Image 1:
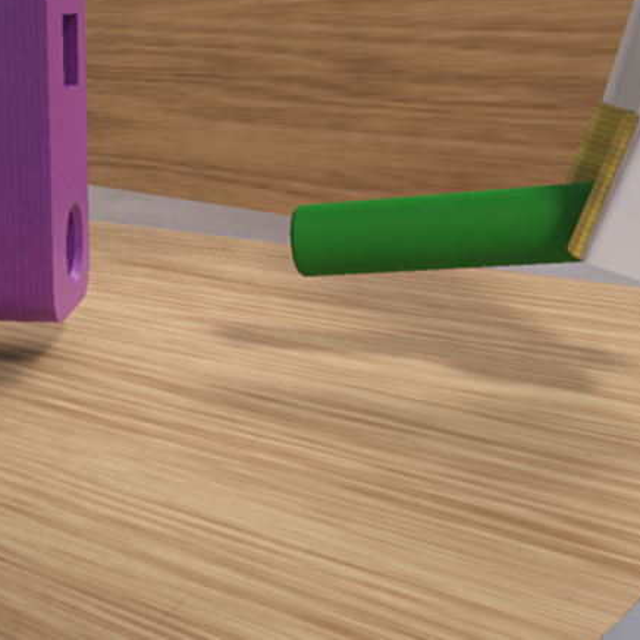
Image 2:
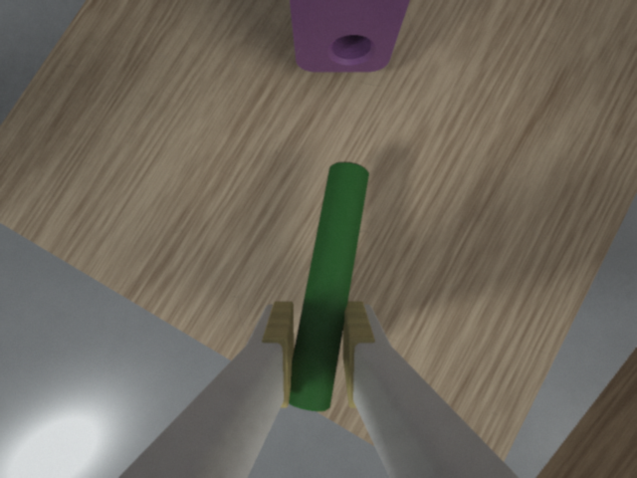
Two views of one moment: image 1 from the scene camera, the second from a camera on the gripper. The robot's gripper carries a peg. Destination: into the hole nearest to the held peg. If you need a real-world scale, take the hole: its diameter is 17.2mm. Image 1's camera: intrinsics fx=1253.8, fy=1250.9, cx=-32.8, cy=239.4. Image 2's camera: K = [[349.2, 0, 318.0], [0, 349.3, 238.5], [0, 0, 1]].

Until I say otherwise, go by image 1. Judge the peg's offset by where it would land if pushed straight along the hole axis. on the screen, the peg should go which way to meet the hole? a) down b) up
a
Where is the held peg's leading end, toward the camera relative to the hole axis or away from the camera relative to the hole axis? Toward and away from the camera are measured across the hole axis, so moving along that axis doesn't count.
toward
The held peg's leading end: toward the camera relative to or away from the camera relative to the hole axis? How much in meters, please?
0.002 m toward
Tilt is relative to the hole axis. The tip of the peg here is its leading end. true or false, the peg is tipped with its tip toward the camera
false
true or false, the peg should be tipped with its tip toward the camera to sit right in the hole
true
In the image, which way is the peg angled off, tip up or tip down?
Tip down
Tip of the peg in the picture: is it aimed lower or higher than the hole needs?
lower
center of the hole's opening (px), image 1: (74, 243)
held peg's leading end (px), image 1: (298, 241)
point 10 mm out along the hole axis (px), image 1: (115, 243)
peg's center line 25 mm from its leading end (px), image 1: (411, 233)
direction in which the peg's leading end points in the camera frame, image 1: [-0.88, 0.07, 0.47]
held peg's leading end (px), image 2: (349, 169)
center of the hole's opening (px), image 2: (351, 51)
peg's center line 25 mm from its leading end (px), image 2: (338, 227)
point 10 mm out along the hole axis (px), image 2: (351, 73)
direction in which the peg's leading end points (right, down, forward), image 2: [0.18, -0.96, 0.21]
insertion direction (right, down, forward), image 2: [0.00, -1.00, 0.10]
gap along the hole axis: 0.053 m
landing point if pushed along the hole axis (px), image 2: (348, 48)
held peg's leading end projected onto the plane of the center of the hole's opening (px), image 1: (73, 237)
